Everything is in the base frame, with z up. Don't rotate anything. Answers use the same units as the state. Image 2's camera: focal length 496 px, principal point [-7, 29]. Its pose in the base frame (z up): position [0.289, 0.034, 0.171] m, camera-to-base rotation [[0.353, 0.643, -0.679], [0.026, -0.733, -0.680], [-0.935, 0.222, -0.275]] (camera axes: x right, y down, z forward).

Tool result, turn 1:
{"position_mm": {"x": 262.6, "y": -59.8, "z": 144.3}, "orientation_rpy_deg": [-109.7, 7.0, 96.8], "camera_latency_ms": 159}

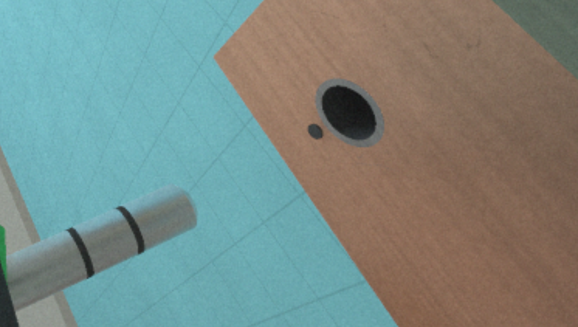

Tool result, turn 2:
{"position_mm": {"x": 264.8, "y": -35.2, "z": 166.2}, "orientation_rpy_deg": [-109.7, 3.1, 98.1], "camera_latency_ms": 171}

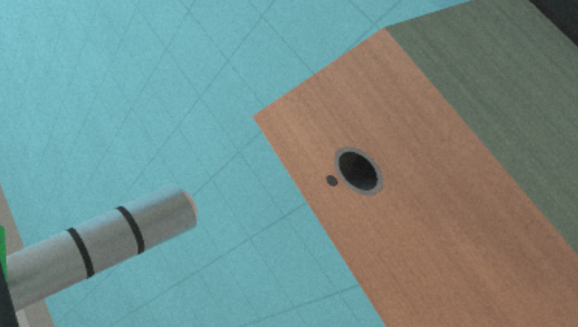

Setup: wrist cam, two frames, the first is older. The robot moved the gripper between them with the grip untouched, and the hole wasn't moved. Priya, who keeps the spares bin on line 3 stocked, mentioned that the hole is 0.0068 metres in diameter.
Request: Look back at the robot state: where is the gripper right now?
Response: {"x": 264.8, "y": -35.2, "z": 166.2}
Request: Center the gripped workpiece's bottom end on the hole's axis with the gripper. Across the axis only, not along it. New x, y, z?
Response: {"x": 266.3, "y": -45.9, "z": 166.2}
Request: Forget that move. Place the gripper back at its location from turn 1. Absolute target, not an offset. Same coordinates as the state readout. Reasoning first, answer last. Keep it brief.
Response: Now at {"x": 264.8, "y": -35.2, "z": 166.2}
Move by {"x": -2.2, "y": -24.6, "z": -21.9}
x: 264.8 - 2.2 = 262.6
y: -35.2 - 24.6 = -59.8
z: 166.2 - 21.9 = 144.3
So: {"x": 262.6, "y": -59.8, "z": 144.3}
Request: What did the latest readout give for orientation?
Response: [-109.7, 3.1, 98.1]
